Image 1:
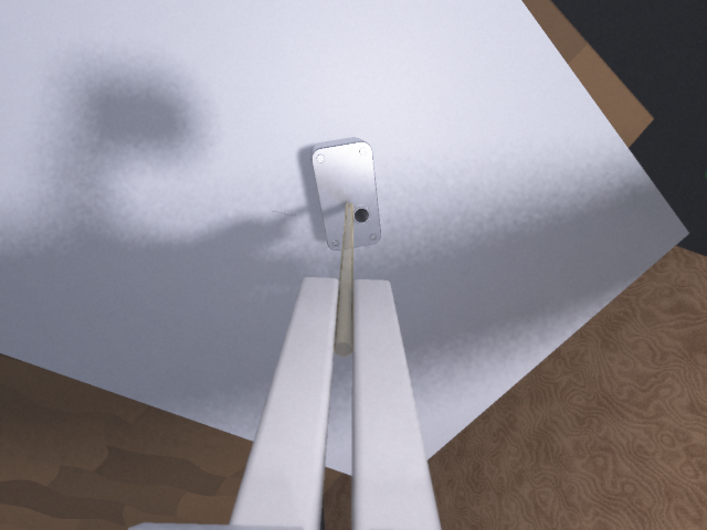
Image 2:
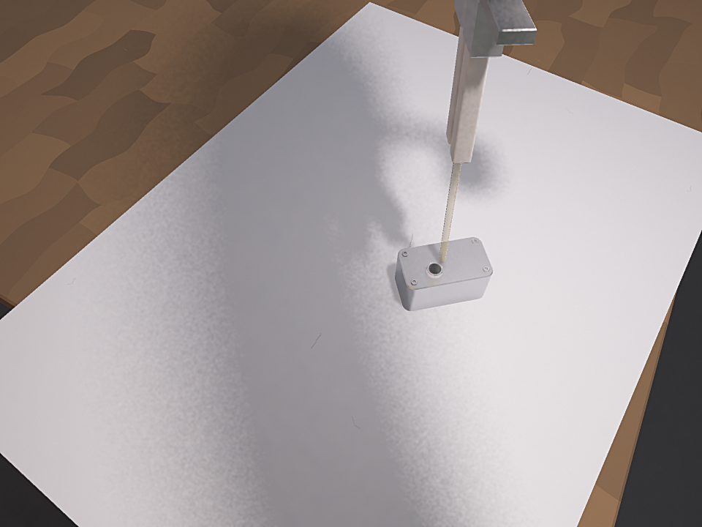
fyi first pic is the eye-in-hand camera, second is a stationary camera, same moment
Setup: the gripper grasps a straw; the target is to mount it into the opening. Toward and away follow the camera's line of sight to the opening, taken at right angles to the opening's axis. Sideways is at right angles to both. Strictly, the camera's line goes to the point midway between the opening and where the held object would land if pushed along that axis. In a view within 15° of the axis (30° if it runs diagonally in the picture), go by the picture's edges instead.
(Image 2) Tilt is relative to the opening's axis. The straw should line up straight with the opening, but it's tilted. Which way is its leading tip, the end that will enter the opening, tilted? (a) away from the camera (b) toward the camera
b
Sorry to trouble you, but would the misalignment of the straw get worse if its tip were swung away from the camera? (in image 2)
No
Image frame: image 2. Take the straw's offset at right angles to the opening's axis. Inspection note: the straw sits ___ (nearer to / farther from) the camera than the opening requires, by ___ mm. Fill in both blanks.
Farther from, 9 mm
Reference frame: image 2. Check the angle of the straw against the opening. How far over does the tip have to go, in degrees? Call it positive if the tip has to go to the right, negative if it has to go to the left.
-3.4°
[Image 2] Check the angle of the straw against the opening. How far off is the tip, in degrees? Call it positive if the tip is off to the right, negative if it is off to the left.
+3.4°
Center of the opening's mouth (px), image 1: (361, 215)
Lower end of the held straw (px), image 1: (349, 206)
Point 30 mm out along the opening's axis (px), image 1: (370, 232)
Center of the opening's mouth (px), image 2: (434, 268)
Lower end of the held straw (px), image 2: (442, 259)
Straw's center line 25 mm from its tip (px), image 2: (445, 234)
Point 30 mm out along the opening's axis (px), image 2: (440, 244)
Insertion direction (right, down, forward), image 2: [0.00, 0.54, 0.84]
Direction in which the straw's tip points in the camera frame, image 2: [0.02, 0.65, 0.76]
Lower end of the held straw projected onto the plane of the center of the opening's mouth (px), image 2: (441, 259)
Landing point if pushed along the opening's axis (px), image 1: (349, 206)
